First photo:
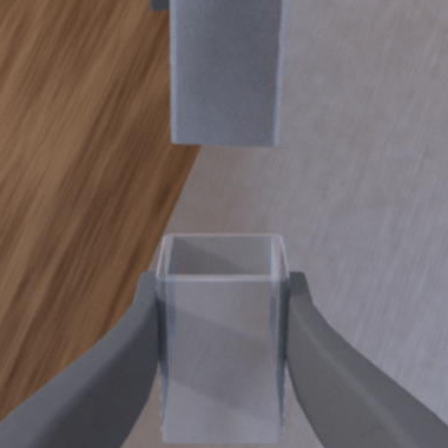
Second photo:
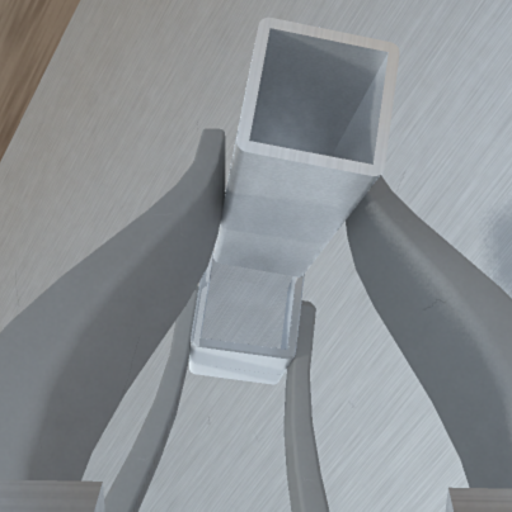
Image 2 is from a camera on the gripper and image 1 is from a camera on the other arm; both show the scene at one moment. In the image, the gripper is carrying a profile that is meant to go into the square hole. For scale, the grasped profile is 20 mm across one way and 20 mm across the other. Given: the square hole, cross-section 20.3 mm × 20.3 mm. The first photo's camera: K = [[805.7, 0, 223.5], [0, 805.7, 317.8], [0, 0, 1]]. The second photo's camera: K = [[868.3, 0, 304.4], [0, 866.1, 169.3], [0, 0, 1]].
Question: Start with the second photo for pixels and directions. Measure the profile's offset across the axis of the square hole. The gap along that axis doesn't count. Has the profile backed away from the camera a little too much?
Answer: Yes
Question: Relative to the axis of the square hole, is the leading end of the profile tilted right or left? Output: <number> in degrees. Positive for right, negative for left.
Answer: -2
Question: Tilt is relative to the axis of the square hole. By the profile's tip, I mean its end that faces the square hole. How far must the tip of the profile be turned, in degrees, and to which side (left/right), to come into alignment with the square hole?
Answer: 2 degrees, right
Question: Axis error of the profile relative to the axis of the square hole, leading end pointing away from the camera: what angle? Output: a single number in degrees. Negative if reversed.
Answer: +6
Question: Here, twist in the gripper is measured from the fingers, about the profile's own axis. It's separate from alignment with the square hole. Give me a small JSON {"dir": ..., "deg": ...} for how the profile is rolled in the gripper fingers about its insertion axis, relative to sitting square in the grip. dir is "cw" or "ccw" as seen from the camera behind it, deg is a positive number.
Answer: {"dir": "cw", "deg": 8}
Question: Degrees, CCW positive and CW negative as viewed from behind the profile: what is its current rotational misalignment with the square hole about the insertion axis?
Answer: -2°
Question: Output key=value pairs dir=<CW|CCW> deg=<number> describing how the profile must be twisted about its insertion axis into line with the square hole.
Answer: dir=CCW deg=2
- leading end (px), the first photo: (225, 128)
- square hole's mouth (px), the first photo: (222, 254)
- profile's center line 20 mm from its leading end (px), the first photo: (228, 21)
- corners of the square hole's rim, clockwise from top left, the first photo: (173, 236), (272, 236), (278, 274), (167, 274)
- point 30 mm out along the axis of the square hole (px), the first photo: (222, 97)
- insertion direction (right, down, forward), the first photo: [0.00, 0.90, 0.44]
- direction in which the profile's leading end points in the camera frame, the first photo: [-0.03, 0.85, 0.53]
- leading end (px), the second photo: (266, 225)
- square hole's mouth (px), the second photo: (249, 301)
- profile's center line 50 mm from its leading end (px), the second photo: (296, 153)
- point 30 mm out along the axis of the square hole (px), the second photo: (260, 263)
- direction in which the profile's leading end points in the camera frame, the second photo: [-0.14, 0.30, 0.95]
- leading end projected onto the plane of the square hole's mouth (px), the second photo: (258, 255)
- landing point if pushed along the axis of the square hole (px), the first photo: (225, 234)
